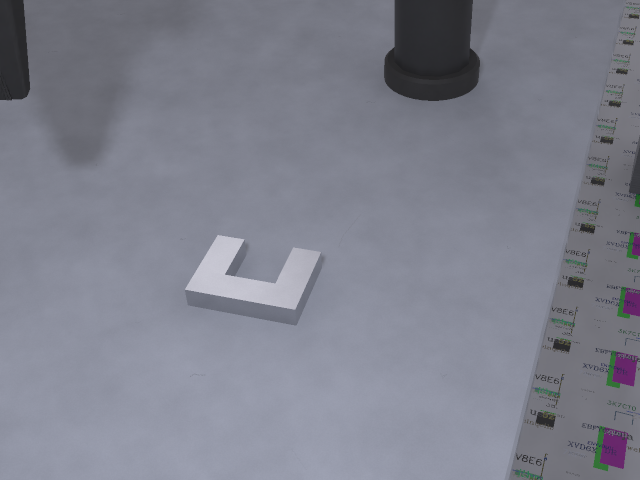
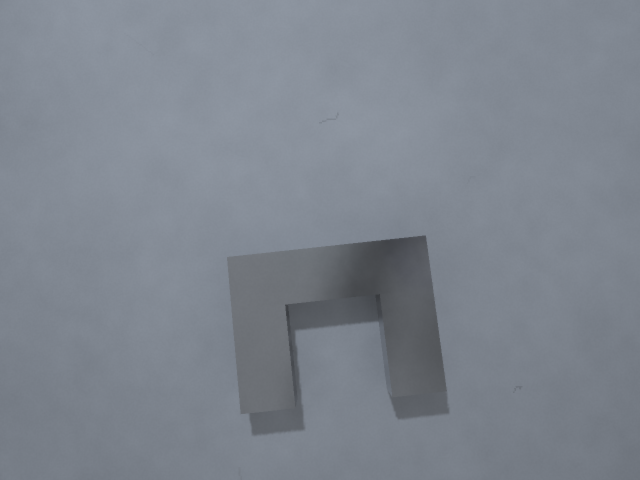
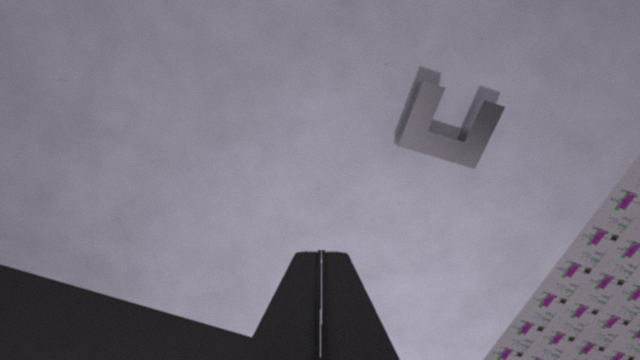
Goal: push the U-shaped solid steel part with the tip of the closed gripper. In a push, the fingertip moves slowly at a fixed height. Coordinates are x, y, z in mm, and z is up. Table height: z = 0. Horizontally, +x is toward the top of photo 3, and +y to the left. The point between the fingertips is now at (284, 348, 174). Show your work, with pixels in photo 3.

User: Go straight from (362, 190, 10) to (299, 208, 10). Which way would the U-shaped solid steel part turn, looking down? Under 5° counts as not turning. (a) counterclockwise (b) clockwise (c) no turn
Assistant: Center of mass: (444, 130)
Path: (504, 71) to (470, 144)
Looking along the push, its line passes 27 mm left of the center of mass.
Pushing on the left turns it clockwise.
Answer: b
